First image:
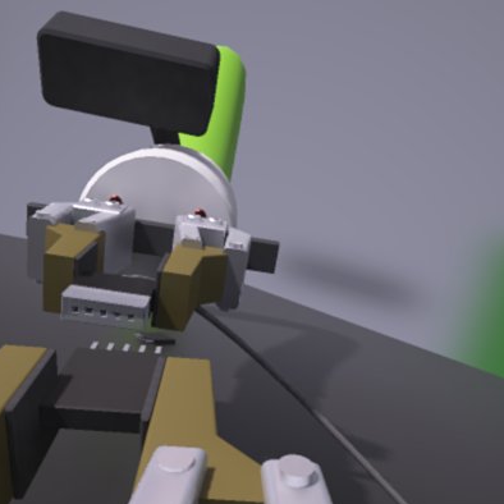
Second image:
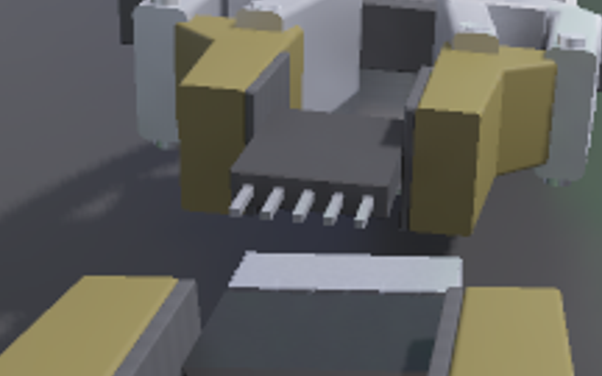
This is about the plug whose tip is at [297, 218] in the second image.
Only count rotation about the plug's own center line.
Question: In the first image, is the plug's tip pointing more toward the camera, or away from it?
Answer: Away

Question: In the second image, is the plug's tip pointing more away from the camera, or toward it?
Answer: Toward

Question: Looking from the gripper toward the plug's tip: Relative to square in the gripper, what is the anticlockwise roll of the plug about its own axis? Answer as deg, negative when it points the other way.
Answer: 0
